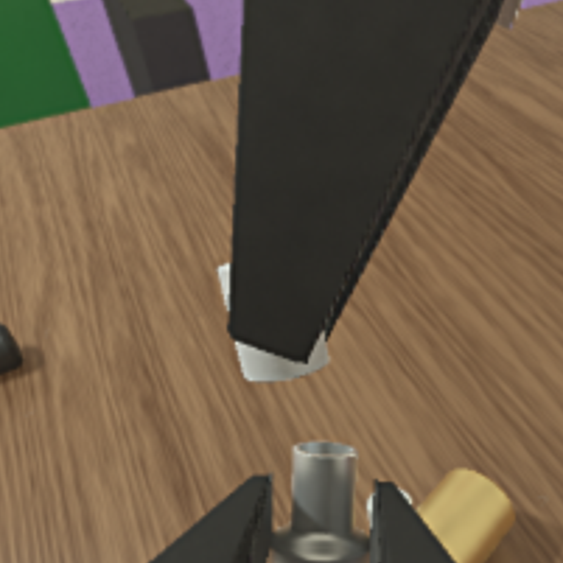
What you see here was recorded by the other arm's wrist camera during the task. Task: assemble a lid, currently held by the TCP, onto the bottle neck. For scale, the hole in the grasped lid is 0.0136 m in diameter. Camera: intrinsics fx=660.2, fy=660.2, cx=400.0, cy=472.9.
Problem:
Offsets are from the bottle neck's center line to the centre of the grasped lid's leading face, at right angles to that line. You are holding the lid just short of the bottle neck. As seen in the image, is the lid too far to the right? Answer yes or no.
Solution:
No
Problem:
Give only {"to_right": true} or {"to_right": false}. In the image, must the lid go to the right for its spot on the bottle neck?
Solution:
{"to_right": true}
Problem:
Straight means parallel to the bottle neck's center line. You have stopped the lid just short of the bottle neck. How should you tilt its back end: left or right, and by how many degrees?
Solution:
Right, 14°
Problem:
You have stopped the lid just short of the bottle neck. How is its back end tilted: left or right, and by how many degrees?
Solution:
Left, 14°
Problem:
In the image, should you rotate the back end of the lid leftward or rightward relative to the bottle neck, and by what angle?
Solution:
Rightward, 14°
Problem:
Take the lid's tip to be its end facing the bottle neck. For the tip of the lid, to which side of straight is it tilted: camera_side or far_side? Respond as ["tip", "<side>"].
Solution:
["tip", "far_side"]
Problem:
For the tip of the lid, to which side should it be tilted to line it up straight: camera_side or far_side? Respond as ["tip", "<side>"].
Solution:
["tip", "camera_side"]
